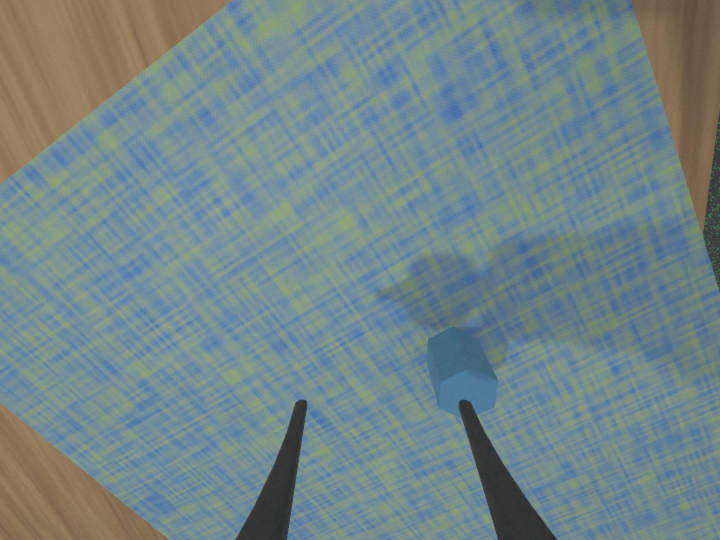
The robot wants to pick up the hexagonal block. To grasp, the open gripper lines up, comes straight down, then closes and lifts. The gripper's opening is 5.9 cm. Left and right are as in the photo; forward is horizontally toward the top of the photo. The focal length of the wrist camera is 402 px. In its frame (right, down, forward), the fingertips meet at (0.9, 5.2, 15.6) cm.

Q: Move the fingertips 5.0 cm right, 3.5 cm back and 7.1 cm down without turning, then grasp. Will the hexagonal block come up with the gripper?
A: Yes

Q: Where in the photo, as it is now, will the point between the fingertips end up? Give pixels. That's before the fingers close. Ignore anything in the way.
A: (460, 366)

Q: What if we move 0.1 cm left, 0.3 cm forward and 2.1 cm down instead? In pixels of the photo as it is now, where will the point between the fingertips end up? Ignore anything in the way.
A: (378, 364)

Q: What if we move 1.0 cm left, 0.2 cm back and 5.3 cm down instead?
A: (357, 334)

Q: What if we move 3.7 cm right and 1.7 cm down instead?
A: (467, 375)

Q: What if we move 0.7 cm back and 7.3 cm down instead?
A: (375, 322)

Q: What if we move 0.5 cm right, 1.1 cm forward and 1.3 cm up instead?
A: (401, 405)

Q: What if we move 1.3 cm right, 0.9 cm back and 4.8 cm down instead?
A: (403, 352)

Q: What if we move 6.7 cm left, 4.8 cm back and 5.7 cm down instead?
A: (256, 400)
